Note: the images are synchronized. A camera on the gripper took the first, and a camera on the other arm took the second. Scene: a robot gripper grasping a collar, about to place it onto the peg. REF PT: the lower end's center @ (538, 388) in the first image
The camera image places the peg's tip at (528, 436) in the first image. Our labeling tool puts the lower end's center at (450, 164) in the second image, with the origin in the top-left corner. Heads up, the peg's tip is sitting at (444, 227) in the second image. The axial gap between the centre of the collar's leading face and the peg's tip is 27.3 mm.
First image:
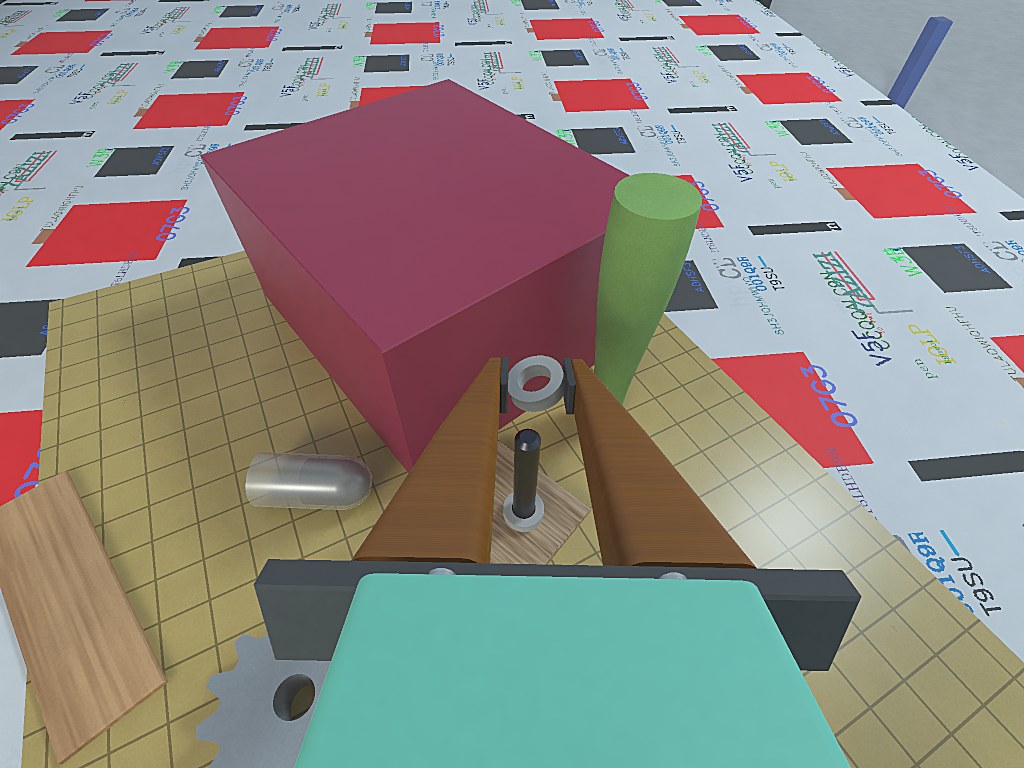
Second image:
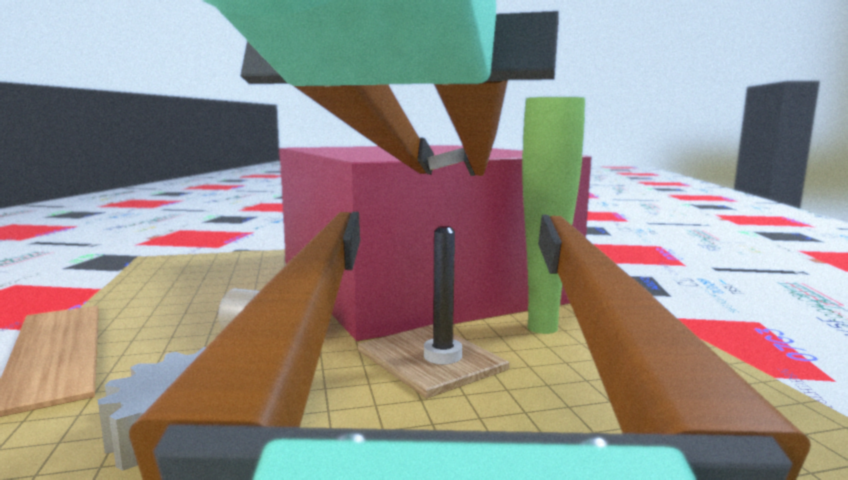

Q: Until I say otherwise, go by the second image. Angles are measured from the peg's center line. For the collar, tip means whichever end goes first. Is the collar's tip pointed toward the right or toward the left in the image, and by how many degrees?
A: Toward the right, 16°
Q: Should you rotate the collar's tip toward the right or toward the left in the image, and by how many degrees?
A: Toward the left, 16°
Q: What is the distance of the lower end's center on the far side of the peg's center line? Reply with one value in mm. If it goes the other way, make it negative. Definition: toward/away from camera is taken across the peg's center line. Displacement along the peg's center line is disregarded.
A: -1
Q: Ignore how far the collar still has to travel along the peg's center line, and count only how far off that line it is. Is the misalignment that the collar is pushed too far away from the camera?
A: No
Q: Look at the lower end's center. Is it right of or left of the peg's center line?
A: right
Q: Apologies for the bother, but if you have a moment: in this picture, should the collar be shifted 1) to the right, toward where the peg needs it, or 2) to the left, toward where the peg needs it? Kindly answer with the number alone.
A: 2
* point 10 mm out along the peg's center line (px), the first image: (529, 420)
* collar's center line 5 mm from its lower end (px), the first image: (534, 378)
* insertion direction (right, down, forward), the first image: [-0.01, 0.63, 0.77]
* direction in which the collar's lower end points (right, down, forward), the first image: [0.27, 0.61, 0.75]
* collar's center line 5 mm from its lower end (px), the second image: (447, 153)
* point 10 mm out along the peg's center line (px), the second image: (444, 204)
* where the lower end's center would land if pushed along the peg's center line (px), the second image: (449, 227)
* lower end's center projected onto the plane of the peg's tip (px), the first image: (534, 437)
